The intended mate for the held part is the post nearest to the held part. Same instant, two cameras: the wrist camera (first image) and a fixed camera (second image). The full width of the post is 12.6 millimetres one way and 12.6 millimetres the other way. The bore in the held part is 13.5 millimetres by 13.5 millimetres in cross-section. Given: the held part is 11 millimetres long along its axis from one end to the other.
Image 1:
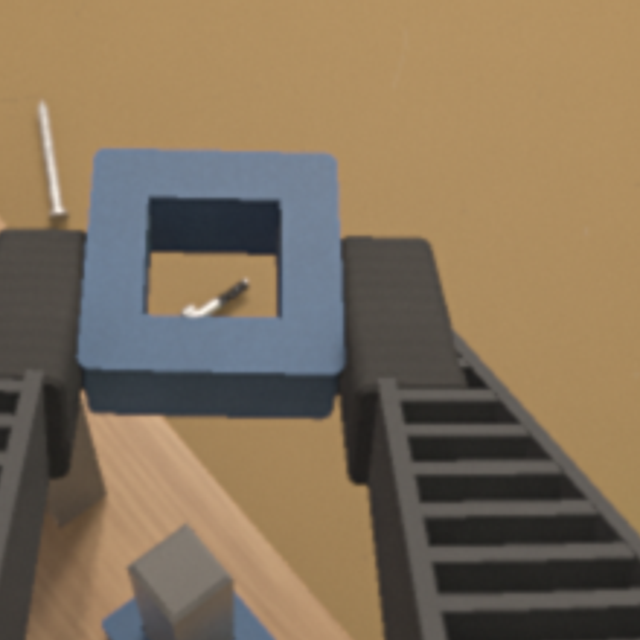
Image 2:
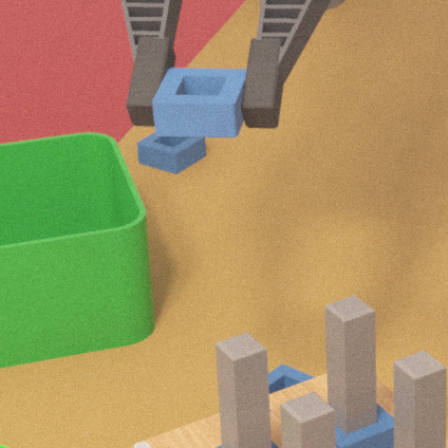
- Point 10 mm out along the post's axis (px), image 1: (177, 554)
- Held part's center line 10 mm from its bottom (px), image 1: (213, 262)
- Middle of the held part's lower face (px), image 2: (204, 119)
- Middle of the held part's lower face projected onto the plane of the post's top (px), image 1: (218, 539)

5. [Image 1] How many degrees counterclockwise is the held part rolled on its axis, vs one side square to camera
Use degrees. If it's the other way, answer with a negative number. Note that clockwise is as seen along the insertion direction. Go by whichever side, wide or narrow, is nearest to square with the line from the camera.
0
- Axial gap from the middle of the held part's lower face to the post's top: 85 mm
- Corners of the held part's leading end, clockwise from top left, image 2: (172, 100), (251, 102), (237, 138), (154, 136)

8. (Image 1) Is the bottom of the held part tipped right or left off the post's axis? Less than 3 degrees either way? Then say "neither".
neither
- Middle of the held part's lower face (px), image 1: (212, 309)
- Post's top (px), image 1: (179, 571)
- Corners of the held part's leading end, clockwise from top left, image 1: (101, 206), (327, 211), (333, 421), (85, 415)
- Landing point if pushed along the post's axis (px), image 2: (218, 352)
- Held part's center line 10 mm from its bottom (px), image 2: (201, 89)
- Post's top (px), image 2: (240, 343)

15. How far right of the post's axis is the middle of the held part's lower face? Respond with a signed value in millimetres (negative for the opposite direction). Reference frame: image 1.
7

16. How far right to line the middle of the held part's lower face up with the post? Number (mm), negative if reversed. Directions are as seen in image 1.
-7
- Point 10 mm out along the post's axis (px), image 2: (239, 318)

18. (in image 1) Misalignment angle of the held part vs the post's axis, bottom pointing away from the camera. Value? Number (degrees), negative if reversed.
-1

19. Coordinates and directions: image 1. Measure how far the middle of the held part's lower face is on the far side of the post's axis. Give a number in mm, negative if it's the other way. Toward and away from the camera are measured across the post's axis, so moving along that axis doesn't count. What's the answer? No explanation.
5

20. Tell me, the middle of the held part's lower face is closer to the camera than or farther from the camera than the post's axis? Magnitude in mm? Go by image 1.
5 mm farther
